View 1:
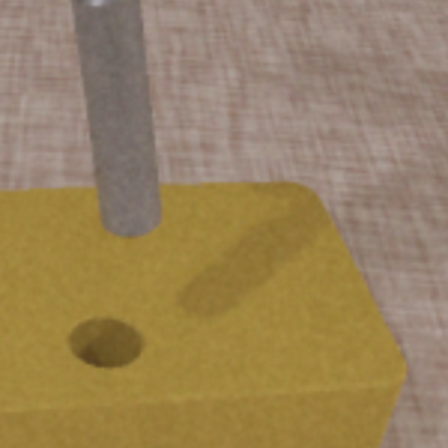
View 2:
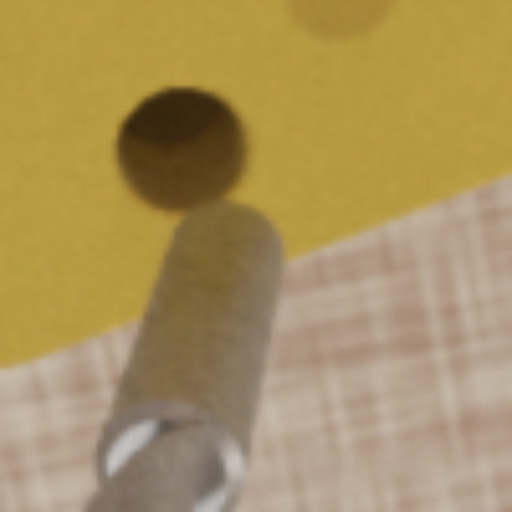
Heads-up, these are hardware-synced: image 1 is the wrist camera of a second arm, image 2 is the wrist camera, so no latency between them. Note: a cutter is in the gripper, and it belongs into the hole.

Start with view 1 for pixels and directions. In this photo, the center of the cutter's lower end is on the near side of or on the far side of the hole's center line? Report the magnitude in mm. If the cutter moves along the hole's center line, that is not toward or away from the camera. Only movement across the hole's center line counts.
Near side, 0.6 mm
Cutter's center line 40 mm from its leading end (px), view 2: [161, 498]
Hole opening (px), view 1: [105, 339]
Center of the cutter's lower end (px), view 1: [131, 223]
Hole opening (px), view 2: [181, 152]
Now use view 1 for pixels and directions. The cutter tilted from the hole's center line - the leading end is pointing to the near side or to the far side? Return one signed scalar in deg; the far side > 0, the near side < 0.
-1
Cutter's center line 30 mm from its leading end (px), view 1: [110, 36]
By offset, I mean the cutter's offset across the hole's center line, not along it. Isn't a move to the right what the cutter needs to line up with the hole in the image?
No
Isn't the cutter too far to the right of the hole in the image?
Yes
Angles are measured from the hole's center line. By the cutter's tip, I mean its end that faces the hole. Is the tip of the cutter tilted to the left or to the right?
The tip is tilted to the right.
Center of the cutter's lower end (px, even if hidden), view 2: [227, 251]
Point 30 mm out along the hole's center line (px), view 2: [211, 277]
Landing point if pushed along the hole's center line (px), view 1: [116, 343]
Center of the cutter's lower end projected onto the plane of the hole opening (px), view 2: [202, 156]
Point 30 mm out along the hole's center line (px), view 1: [123, 184]
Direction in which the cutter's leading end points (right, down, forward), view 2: [0.18, -0.23, 0.96]
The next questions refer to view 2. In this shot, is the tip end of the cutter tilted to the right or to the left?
It's tilted to the right.
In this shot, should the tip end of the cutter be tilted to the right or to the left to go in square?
It should be tilted to the left.
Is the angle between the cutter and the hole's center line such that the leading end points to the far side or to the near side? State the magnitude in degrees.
Far side, 3 degrees
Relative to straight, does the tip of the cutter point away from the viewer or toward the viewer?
away
